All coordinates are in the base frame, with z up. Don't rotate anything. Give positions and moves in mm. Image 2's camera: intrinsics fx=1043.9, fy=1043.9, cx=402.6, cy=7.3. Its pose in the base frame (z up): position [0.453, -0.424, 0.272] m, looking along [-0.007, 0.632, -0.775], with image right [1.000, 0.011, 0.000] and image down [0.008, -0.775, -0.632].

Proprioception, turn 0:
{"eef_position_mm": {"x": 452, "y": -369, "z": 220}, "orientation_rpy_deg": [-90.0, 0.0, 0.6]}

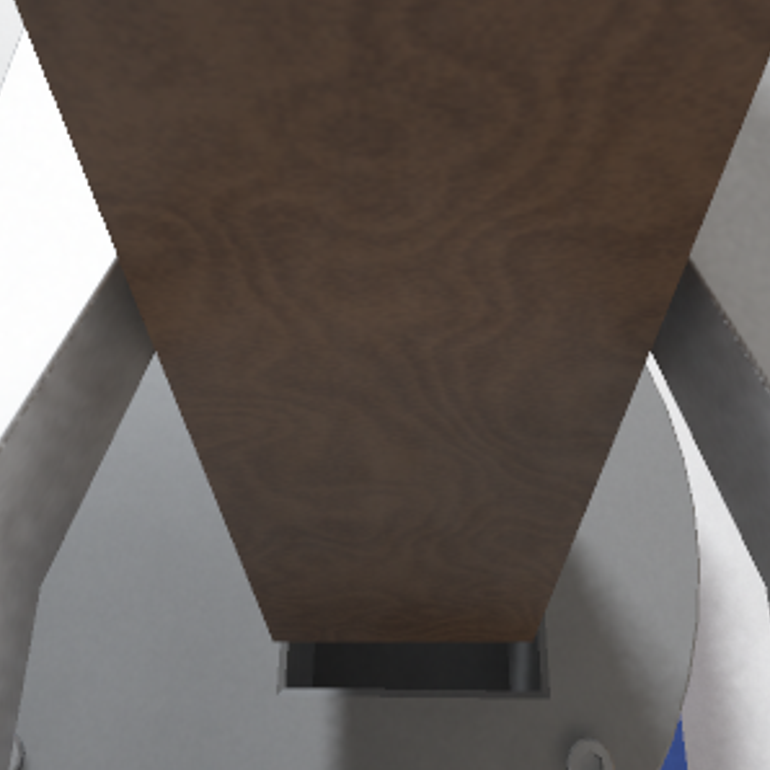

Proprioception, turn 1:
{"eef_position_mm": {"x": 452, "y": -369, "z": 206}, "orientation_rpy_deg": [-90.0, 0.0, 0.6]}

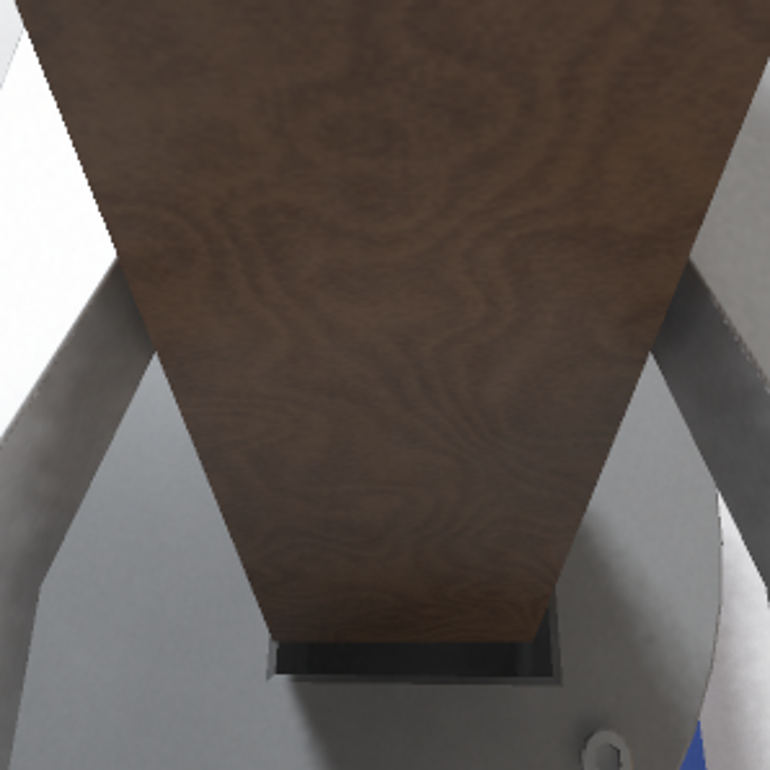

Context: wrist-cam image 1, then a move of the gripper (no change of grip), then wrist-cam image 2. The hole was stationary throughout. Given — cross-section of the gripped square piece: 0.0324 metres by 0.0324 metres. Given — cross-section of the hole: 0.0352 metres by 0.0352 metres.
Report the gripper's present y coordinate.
-369
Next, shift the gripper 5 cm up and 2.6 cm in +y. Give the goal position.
{"x": 452, "y": -343, "z": 256}
